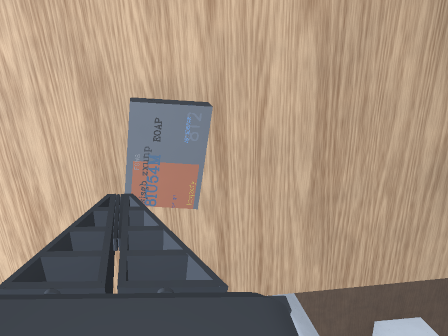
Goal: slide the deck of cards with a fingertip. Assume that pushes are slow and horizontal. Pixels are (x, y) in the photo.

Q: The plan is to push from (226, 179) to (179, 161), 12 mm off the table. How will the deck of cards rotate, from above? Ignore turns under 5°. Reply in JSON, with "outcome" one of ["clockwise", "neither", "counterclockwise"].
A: {"outcome": "neither"}
